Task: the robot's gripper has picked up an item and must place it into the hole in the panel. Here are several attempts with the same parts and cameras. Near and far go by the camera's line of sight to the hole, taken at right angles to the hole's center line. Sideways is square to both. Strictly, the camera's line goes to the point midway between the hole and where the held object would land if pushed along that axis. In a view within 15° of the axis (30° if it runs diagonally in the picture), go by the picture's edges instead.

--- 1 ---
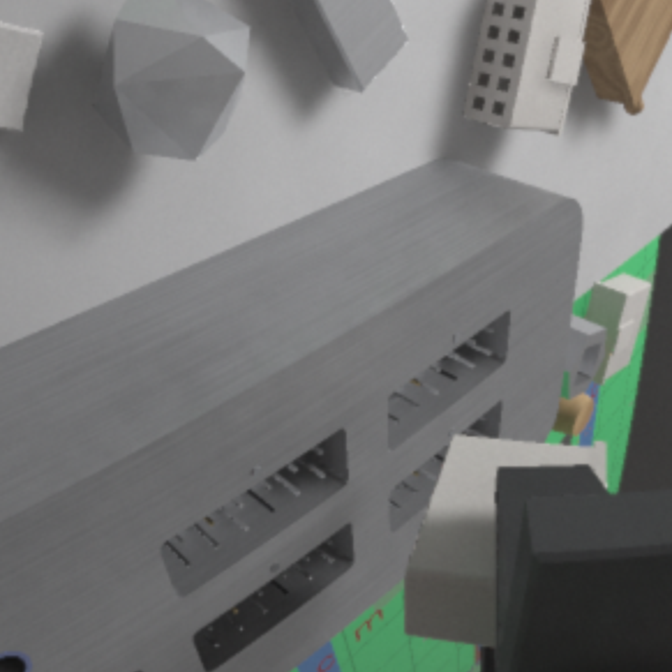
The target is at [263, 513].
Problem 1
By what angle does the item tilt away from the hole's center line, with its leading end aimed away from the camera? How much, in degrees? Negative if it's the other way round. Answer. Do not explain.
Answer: -13
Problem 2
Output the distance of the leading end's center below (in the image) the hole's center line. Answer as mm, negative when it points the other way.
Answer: -14.6
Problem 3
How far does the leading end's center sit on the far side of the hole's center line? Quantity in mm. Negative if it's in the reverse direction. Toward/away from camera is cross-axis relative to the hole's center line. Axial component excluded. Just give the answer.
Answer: +9.4
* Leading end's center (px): [431, 526]
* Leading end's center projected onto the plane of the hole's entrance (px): [337, 465]

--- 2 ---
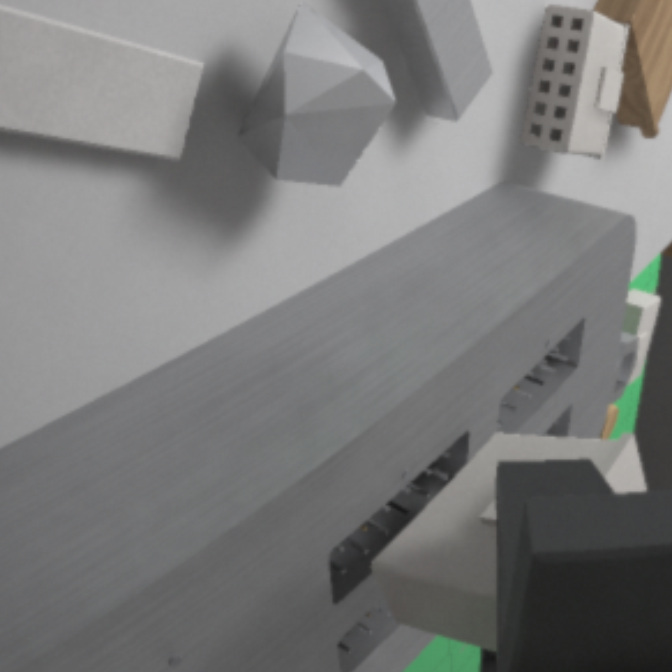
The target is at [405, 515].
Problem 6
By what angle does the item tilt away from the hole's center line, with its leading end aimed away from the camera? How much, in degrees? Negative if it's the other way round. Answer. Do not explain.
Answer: +17
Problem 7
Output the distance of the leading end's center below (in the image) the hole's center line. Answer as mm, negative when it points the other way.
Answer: -2.4
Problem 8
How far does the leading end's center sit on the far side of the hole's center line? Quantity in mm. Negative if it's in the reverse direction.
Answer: +1.6
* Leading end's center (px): [451, 524]
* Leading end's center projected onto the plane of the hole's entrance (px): [415, 505]

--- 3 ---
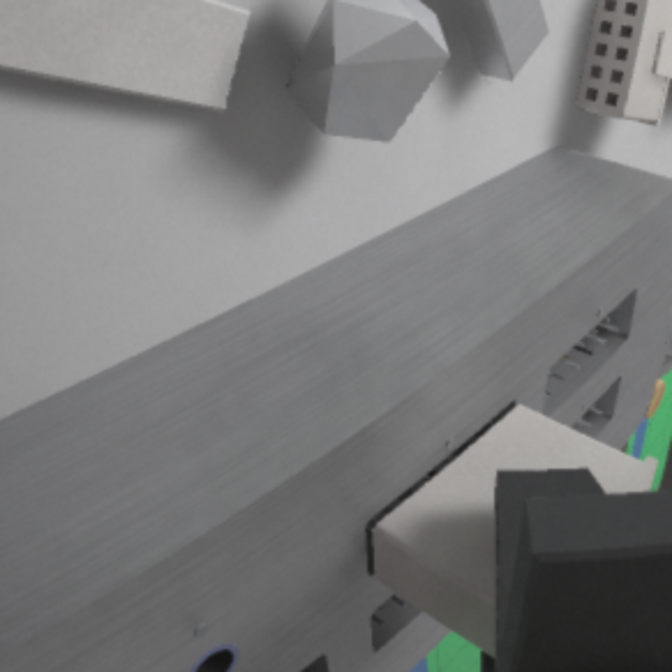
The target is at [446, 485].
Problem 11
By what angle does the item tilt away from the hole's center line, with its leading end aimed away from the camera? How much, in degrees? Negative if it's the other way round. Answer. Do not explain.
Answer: 0
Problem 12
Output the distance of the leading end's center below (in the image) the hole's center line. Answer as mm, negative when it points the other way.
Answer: 0.0
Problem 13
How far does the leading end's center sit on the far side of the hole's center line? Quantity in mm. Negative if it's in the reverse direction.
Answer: 0.0
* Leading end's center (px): [451, 488]
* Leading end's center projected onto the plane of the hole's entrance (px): [446, 485]

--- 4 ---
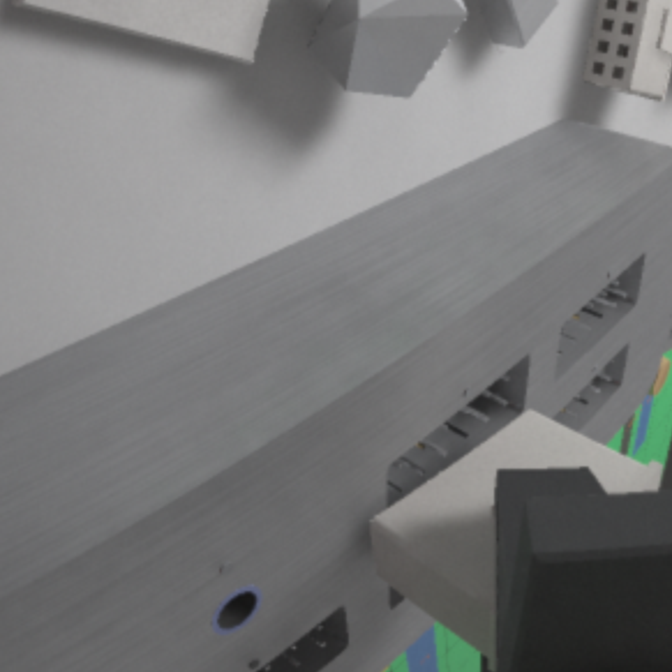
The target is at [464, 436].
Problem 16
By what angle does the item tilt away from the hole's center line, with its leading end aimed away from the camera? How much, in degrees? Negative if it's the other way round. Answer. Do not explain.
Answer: +7
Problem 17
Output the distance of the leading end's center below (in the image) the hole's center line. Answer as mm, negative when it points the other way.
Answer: +8.7
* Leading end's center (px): [457, 490]
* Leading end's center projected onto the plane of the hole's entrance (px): [442, 481]

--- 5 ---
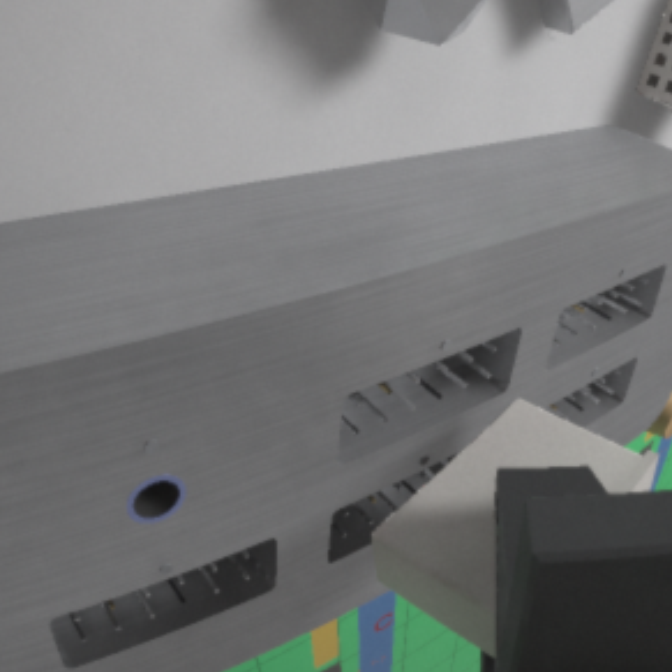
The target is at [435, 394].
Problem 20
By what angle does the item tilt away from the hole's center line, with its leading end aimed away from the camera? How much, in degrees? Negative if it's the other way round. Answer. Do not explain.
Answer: -3
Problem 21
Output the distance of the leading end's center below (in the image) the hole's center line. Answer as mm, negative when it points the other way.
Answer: +10.3
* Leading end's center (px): [451, 487]
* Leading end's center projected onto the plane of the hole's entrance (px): [415, 455]

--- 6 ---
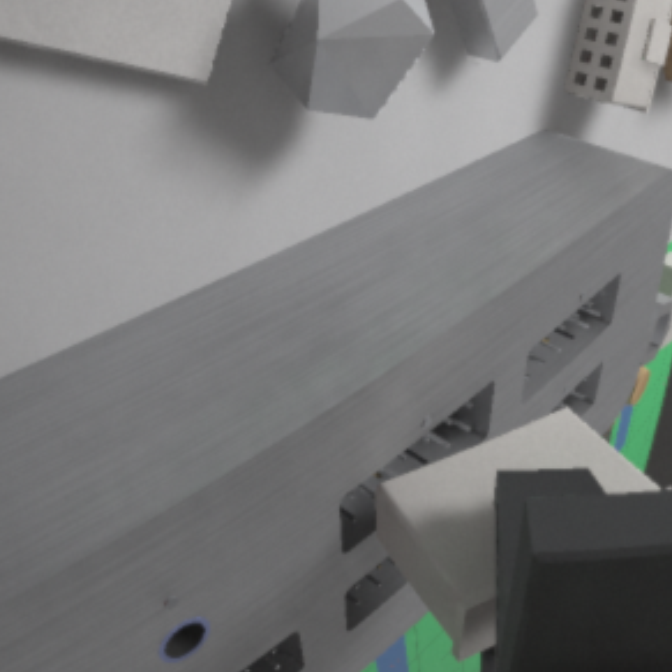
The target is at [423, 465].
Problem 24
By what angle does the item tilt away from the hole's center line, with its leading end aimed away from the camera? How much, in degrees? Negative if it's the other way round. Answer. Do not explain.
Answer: +13
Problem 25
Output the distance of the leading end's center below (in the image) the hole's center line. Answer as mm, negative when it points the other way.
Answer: -3.6
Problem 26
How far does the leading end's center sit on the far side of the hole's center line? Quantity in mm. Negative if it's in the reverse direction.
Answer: +5.7
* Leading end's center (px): [475, 472]
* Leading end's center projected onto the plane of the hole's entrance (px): [445, 455]

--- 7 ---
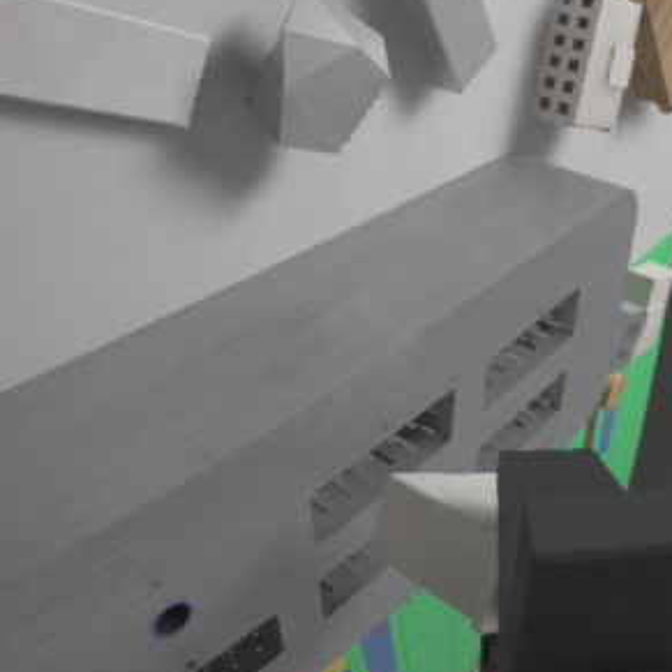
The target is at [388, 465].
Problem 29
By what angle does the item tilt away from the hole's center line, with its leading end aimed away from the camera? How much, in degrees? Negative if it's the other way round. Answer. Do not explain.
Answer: +18
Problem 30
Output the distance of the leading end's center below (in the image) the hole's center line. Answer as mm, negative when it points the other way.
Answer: 0.0
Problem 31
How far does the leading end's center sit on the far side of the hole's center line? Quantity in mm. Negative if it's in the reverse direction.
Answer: 0.0
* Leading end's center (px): [462, 510]
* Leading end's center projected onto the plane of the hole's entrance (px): [388, 465]

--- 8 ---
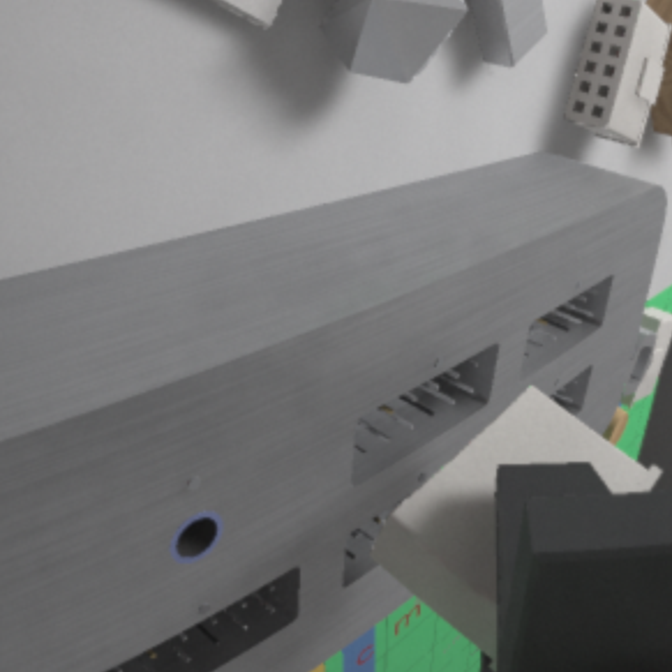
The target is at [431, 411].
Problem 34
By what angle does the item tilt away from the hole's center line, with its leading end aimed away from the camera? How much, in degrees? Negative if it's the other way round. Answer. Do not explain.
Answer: -15
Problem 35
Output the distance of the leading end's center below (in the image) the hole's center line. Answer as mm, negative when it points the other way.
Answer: +6.5
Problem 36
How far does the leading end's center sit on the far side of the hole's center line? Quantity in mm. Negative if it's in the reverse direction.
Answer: -4.7
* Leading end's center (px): [455, 467]
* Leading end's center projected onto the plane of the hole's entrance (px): [401, 436]
